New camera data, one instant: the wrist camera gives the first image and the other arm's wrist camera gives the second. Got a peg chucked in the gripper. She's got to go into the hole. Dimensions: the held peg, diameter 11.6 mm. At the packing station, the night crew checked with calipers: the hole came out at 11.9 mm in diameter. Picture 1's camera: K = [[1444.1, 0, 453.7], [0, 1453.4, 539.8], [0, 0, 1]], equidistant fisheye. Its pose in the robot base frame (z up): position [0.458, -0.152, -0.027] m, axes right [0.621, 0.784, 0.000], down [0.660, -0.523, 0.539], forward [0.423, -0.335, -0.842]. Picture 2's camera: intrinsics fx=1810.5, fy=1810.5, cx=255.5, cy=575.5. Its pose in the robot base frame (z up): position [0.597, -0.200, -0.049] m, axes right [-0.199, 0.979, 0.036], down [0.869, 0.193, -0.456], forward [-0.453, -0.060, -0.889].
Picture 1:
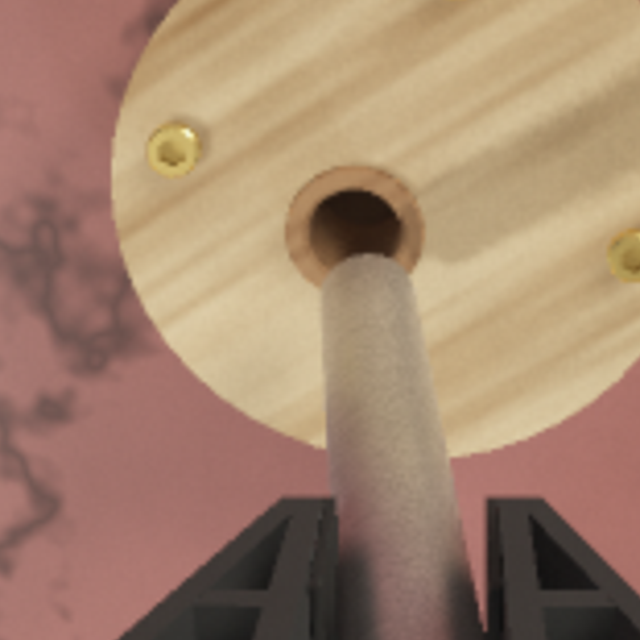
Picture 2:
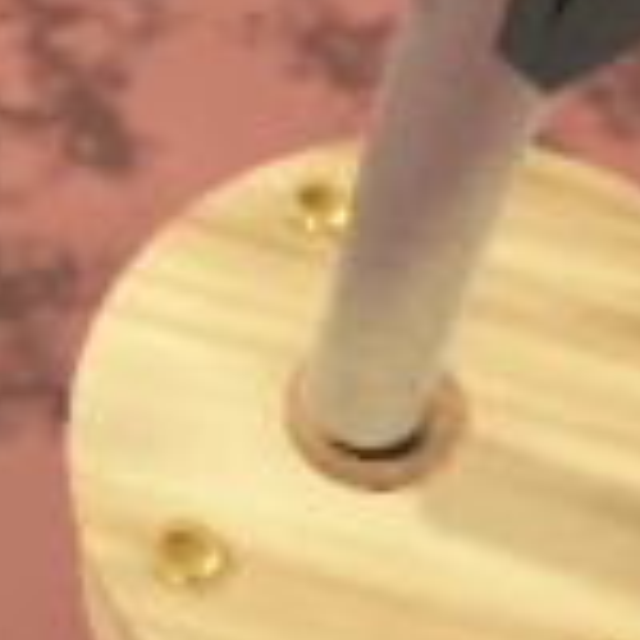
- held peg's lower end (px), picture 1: (367, 299)
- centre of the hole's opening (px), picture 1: (354, 235)
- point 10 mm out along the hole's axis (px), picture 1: (349, 265)
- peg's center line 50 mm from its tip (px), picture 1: (395, 515)
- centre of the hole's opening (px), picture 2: (376, 406)
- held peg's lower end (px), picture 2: (364, 390)
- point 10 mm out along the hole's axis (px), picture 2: (386, 347)
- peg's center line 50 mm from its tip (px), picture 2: (485, 26)
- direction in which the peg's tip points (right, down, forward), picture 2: [-0.10, 0.39, 0.92]
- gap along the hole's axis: 10 mm
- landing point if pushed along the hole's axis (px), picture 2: (355, 445)
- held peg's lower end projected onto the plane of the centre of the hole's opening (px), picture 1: (371, 269)

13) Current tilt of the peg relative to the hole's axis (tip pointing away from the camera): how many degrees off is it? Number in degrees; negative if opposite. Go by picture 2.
+4

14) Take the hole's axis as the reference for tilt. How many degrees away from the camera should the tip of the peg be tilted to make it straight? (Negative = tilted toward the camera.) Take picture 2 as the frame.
-4°

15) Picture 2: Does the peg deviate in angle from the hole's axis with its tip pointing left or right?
left

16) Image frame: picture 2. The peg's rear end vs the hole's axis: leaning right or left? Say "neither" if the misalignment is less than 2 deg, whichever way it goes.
right

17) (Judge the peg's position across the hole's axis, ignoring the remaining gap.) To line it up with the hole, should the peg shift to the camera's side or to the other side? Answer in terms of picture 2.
the other side

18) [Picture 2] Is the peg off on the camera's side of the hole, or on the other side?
the camera's side

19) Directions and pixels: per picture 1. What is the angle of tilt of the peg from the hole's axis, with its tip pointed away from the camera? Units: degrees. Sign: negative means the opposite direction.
+1

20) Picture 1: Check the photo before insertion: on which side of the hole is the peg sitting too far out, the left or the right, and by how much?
The right, 3 mm

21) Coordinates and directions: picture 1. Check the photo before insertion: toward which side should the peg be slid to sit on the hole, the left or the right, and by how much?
The left, 3 mm
